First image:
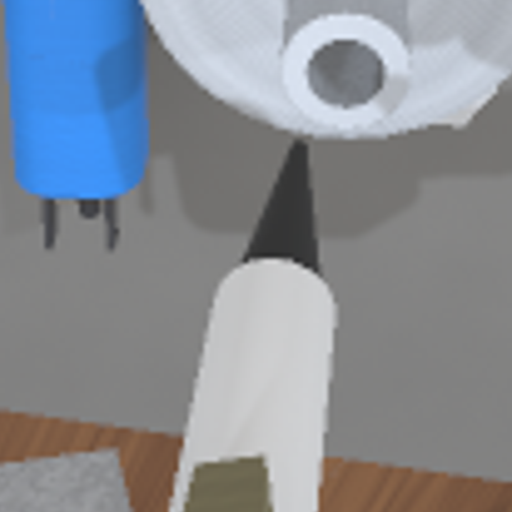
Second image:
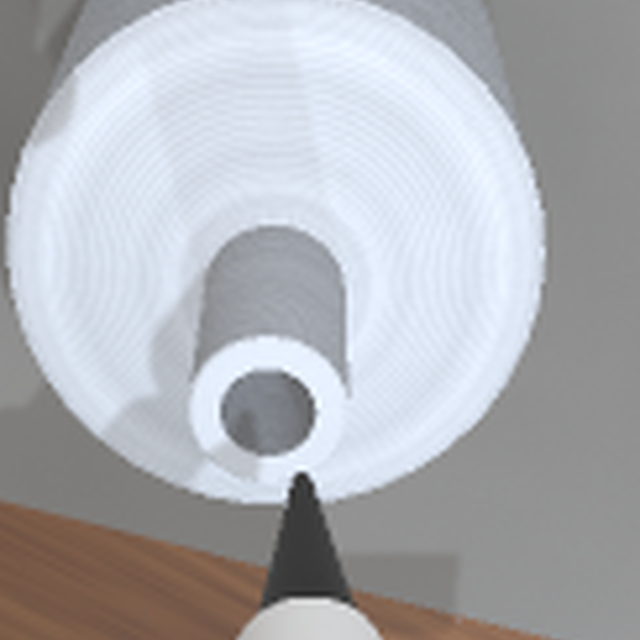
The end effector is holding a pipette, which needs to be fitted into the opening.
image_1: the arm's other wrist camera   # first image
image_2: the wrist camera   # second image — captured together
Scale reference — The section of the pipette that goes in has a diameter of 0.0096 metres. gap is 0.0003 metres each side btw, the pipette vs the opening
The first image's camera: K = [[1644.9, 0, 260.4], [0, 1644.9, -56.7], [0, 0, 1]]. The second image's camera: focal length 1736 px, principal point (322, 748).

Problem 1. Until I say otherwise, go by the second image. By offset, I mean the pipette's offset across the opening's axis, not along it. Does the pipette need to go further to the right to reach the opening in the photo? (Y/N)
N

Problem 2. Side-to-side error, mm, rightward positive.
3.6 mm

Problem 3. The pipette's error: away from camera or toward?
Toward the camera.

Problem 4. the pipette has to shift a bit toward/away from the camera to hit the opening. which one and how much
away, 5.0 mm

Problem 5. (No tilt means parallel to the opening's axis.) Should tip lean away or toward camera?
toward

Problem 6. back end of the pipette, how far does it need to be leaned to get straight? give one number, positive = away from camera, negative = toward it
+2°

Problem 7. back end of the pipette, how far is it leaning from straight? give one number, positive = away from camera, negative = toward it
-2°
